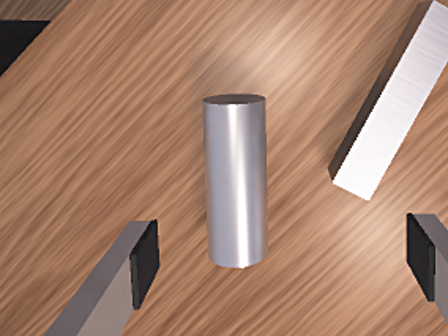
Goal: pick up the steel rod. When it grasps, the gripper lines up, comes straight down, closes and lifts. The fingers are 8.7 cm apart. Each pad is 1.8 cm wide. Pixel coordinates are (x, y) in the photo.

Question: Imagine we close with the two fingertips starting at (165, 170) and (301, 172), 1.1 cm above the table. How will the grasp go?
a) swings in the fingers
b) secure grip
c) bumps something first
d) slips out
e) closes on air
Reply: b
